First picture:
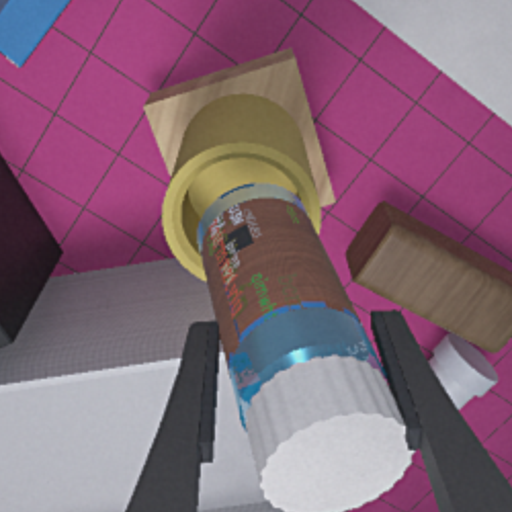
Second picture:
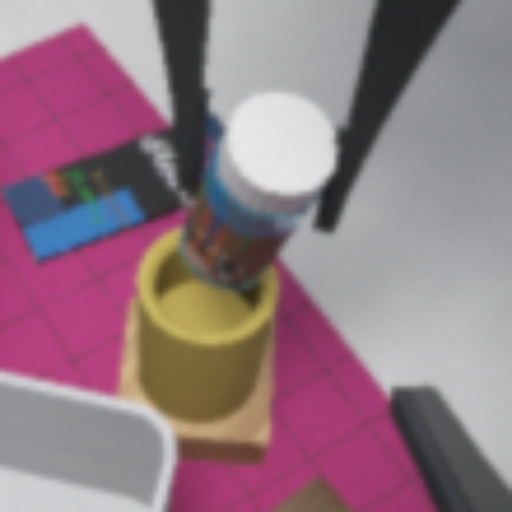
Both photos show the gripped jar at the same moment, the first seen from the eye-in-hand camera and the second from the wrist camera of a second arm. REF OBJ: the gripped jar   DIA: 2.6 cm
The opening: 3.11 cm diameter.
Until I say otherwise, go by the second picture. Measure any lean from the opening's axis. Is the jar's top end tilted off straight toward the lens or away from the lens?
Toward the lens, 13 degrees.
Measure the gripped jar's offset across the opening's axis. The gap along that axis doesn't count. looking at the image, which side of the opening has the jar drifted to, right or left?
right
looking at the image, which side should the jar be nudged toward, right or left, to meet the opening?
left
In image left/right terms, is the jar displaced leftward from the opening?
No
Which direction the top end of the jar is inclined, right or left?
It is inclined to the right.
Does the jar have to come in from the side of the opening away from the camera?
Yes
